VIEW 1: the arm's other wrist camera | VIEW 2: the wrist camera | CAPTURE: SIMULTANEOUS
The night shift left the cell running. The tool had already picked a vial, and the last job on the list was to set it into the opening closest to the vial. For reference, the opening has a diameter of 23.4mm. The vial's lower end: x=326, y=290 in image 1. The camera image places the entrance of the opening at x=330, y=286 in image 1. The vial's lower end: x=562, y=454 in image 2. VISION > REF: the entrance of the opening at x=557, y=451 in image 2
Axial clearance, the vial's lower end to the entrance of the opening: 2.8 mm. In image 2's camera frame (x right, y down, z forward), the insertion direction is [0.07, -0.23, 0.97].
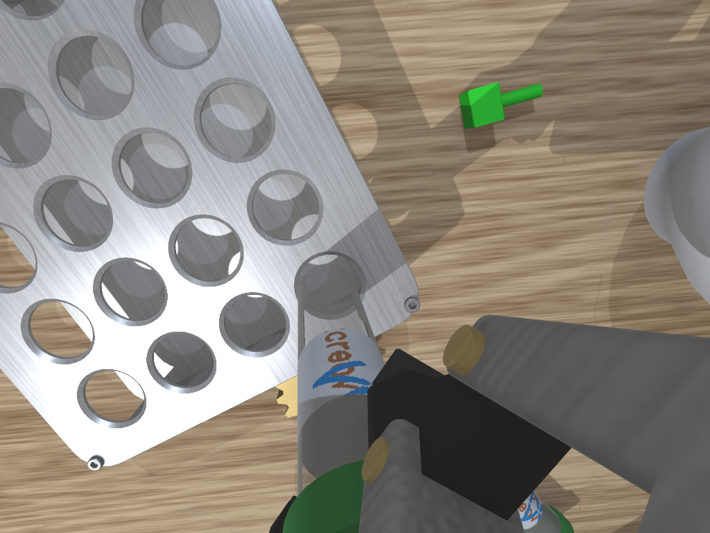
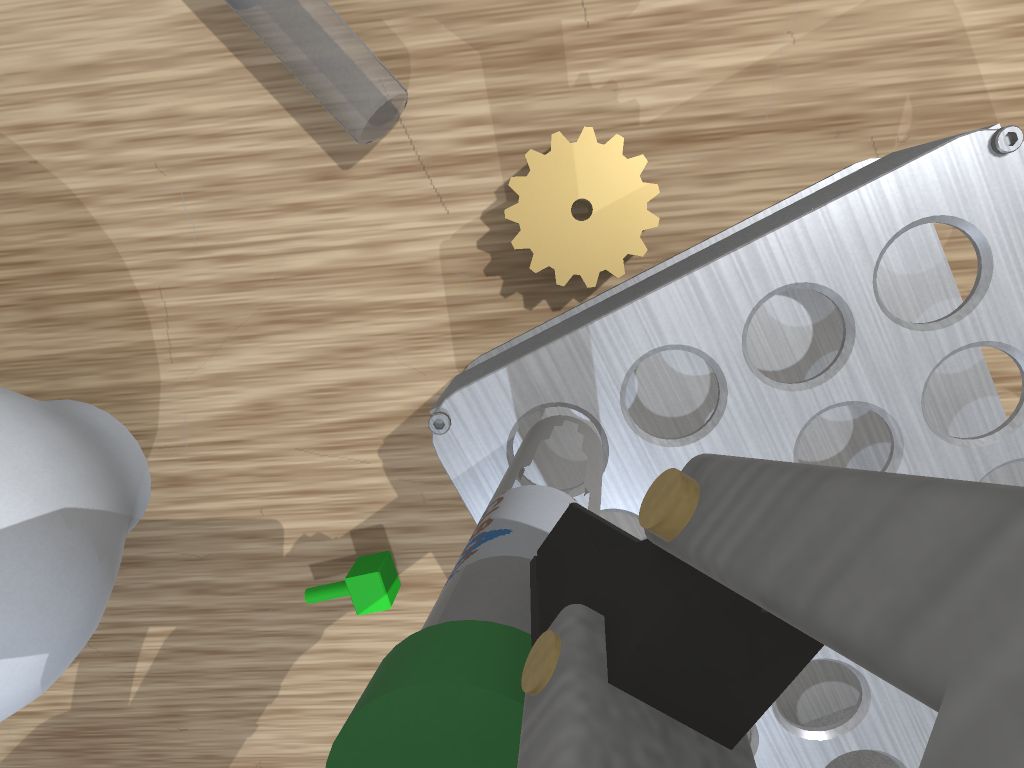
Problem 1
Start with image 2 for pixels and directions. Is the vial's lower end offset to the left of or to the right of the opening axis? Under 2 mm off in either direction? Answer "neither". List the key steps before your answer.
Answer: Tip at x=562, y=454, opening at x=557, y=451
Gap along the axis ≈ 2.8 mm
Pushed straight in, it lands at x=561, y=450
Its miss has a component of 4.6 px to the right
Scale that way ≈ 3.89 px/mm
Offset = 4.6 / 3.89 = 1.2 mm
Final answer: neither
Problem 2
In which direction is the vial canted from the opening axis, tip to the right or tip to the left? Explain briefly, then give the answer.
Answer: Tip at x=562, y=454
50 mm back along its center line: x=538, y=539
If it were straight, that would be at x=565, y=552
The difference has a component of 27.5 px to the left
At about 5.81 px/mm, that's 27.5 / 5.81 = 4.7 mm
Its rear end leans asin(4.7 / 50) = 5° that way, so its tip points to the right
Final answer: Right
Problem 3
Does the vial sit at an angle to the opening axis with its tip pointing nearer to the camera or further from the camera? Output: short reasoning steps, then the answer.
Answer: Tip at x=562, y=454
50 mm back along its center line: x=538, y=539
If it were straight, that would be at x=565, y=552
The difference has a component of 12.8 px nearer to the camera
At about 5.3 px/mm, that's 12.8 / 5.3 = 2.4 mm
Its rear end leans asin(2.4 / 50) = 3° that way, so its tip points further from the camera
Final answer: Further
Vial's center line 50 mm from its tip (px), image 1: x=339, y=363
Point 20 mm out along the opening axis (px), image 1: x=328, y=306
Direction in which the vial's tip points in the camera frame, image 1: [-0.13, -0.31, 0.94]
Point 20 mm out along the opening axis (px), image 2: x=557, y=481
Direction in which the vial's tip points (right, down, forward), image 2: [0.16, -0.18, 0.97]
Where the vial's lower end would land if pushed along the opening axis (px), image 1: x=327, y=287
